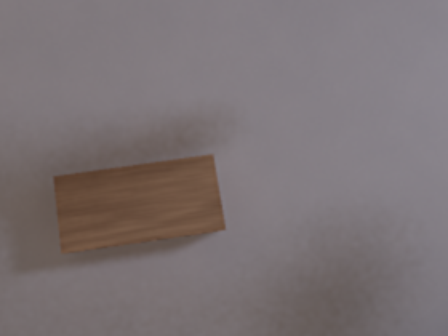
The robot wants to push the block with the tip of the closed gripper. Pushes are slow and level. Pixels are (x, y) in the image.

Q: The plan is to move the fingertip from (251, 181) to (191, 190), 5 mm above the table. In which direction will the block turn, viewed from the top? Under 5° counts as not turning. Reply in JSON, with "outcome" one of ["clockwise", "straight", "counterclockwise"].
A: {"outcome": "straight"}
